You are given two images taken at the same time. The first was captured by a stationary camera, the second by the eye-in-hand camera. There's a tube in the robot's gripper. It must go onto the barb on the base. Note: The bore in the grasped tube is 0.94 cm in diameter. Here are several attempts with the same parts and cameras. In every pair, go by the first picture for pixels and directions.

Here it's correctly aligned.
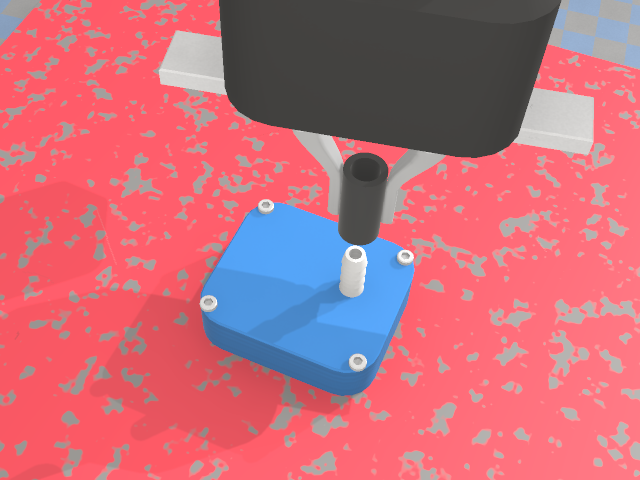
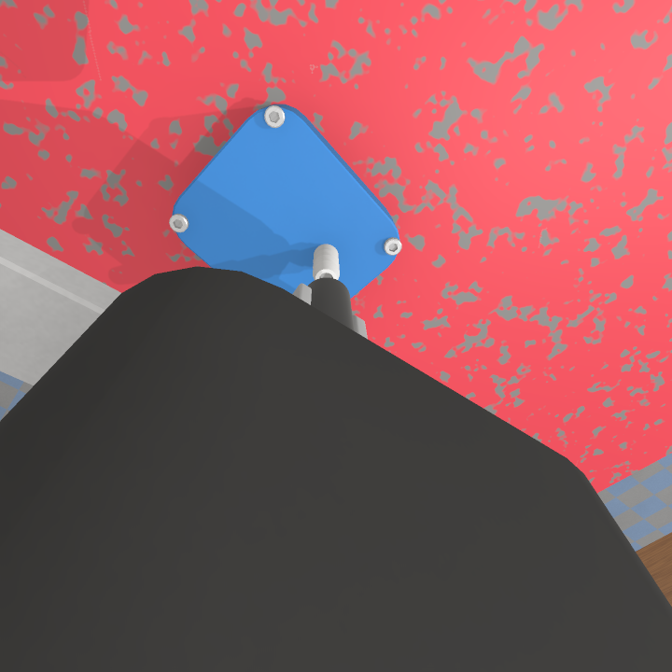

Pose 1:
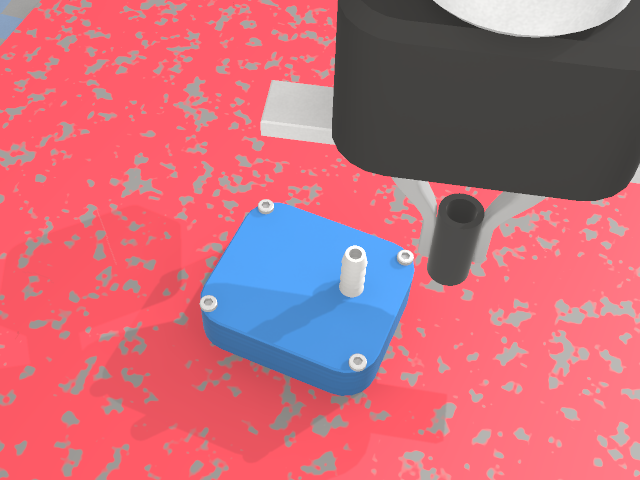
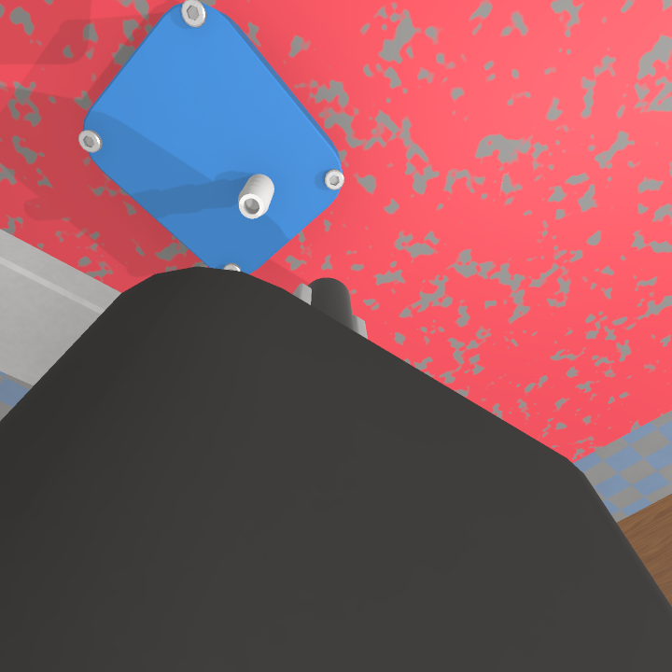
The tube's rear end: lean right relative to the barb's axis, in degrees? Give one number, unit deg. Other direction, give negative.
-1.1
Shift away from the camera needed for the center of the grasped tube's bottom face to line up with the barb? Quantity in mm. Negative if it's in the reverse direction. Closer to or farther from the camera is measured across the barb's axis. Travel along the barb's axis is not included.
6.1
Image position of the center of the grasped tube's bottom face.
(447, 268)
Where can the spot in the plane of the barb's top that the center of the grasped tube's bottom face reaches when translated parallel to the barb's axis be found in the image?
(442, 286)
